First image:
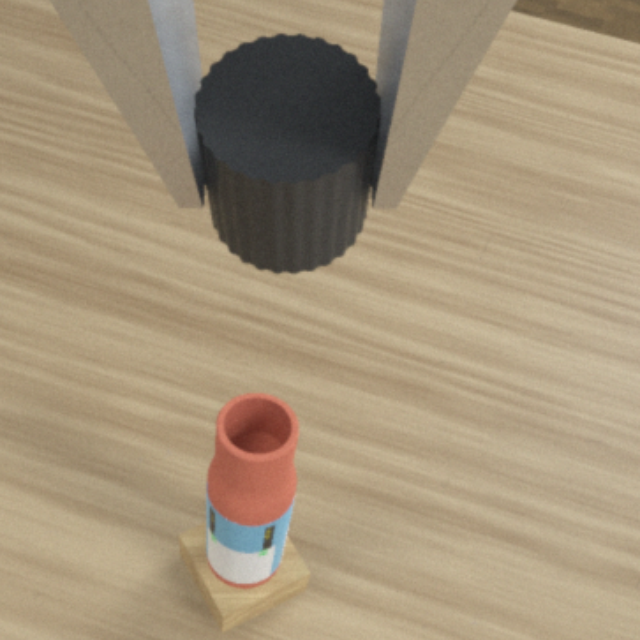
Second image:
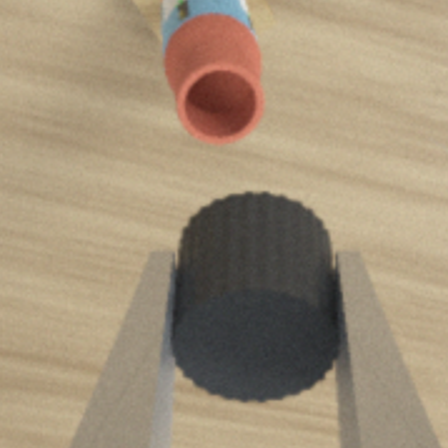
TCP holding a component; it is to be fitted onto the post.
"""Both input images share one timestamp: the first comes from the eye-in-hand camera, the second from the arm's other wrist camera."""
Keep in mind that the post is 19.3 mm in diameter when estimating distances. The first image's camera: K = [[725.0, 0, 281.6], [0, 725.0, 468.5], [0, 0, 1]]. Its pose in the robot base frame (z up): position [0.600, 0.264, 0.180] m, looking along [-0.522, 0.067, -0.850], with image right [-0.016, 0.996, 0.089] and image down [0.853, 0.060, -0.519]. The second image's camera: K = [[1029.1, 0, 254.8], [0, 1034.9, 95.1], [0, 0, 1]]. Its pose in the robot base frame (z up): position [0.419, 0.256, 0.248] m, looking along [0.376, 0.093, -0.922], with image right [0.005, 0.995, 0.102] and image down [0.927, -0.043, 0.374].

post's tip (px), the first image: [257, 425]
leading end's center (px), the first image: [288, 206]
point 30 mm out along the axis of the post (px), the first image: [267, 337]
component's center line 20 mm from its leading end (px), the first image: [287, 108]
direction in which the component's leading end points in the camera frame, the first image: [0.02, 0.30, 0.95]
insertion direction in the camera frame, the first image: [-0.09, 0.52, 0.85]
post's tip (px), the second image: [220, 104]
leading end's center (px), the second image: [255, 249]
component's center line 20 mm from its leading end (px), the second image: [255, 345]
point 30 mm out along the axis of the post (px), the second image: [231, 165]
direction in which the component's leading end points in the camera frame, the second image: [0.00, -0.59, 0.81]
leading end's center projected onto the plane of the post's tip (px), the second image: [226, 104]
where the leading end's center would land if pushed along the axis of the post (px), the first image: [263, 425]
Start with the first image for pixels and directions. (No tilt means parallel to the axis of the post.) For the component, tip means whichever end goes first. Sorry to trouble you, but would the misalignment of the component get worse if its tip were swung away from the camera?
Yes
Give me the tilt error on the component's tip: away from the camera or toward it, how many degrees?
Away from the camera, 14.1°
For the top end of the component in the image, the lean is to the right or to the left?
left
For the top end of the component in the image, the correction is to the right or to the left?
right
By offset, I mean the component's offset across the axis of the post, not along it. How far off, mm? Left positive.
-1.2 mm
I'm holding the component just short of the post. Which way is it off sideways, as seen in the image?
Right.
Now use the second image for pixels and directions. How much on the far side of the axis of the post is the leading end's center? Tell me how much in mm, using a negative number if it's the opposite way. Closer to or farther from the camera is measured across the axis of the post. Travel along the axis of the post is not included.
0.3
